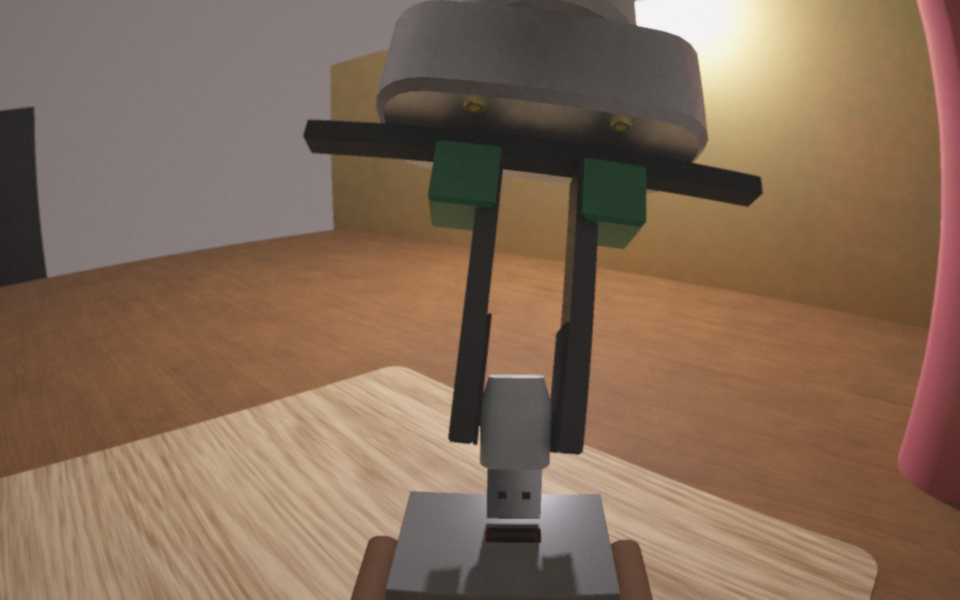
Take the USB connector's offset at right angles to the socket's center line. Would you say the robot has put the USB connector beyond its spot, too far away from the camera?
Yes

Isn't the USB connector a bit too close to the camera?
No

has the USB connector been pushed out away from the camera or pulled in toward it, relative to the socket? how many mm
pushed out away from the camera, 4.2 mm

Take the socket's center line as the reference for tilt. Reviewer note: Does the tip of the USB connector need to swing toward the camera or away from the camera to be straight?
The tip needs to swing 21° away from the camera.

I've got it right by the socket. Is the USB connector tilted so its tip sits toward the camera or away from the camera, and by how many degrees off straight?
Tip toward the camera, 21°

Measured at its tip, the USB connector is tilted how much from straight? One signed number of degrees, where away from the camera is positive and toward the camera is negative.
-21°

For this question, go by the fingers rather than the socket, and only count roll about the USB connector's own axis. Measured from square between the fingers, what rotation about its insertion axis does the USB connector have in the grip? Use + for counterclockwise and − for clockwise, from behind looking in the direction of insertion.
-3°
